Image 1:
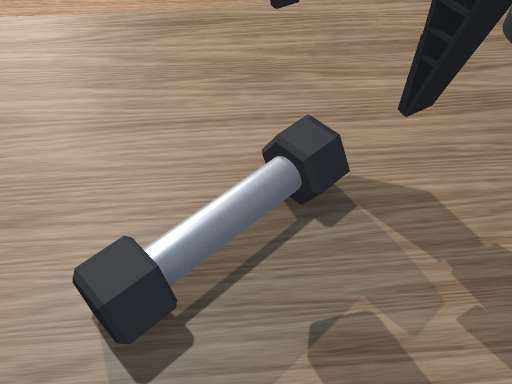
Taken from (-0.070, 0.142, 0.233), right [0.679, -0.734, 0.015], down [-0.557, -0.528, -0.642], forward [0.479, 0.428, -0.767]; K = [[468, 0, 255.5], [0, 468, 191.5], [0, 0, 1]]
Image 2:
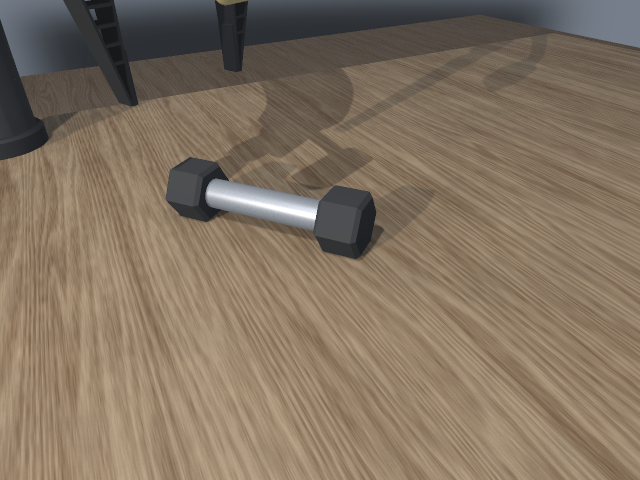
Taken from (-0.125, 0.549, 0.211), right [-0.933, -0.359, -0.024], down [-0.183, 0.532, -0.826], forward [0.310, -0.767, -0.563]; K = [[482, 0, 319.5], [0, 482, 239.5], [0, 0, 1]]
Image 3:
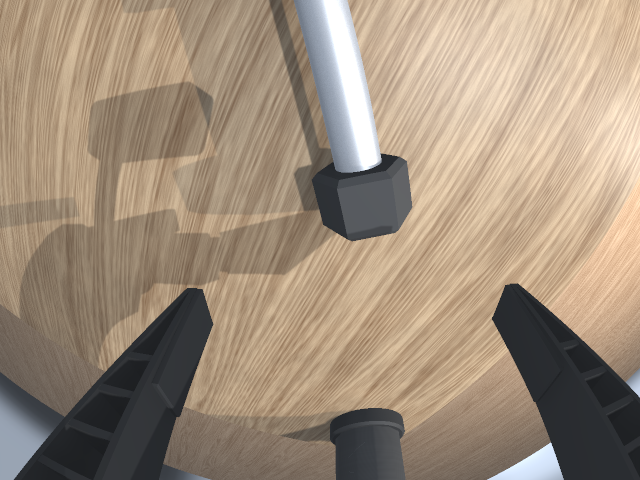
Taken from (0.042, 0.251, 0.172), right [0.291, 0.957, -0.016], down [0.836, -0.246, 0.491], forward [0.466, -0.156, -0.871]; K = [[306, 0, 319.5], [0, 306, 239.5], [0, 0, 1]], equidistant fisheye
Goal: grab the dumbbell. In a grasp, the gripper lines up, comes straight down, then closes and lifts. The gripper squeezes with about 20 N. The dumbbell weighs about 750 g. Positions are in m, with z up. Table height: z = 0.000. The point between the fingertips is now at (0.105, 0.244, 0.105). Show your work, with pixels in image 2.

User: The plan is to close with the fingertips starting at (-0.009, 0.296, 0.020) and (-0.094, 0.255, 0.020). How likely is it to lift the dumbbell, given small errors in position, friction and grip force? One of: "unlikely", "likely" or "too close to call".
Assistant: Open fingertips: (302, 241) and (434, 232)
Their height above the table: 0.020 m
Way in: clear.
The fingers overlap it by 0.023 m from their tips.
They meet a corner or a slope.
That's too steep for friction to hold.
Answer: unlikely
